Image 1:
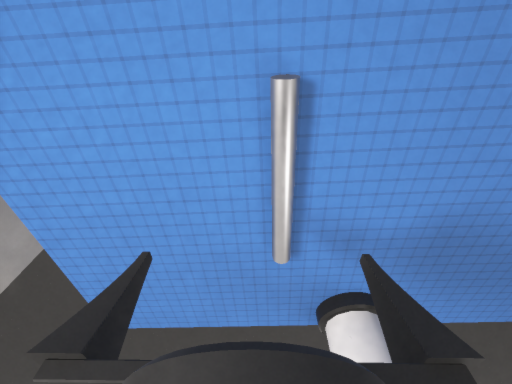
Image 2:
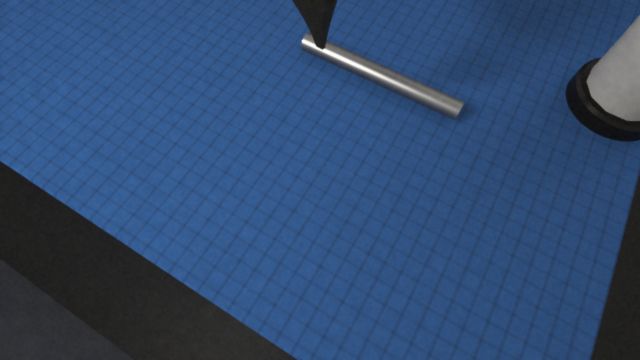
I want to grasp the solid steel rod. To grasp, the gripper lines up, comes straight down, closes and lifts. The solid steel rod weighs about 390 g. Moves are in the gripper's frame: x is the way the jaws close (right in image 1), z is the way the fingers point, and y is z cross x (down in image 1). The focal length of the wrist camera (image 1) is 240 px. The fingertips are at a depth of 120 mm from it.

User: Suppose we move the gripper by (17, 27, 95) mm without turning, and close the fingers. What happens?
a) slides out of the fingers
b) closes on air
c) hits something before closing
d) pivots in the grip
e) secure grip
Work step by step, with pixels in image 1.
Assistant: Open fingertips: (216, 191) and (334, 192)
Their height above the table: 5 mm
Way in: clear.
The fingers overlap it by 14 mm from their tips.
Width at the pads: 19 mm
Once gripped, the pads press on it head-on.
Weight: about 390 g
Center of mass: (282, 188), 7 mm horizontally from the middle of where it's gripped
The pads can hold that.
Answer: e

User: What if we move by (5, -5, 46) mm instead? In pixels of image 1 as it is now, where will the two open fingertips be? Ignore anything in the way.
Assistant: (184, 193) and (346, 195)

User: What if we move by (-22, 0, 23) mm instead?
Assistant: (127, 223) and (308, 225)

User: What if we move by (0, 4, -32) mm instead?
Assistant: (123, 325) and (386, 328)

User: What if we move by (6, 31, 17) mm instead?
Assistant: (183, 267) and (349, 269)

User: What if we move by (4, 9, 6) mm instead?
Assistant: (166, 258) and (359, 260)

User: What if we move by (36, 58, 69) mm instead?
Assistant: (237, 237) and (356, 239)

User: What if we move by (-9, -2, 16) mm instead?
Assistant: (144, 230) and (334, 232)

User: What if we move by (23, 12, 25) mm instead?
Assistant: (207, 236) and (378, 238)
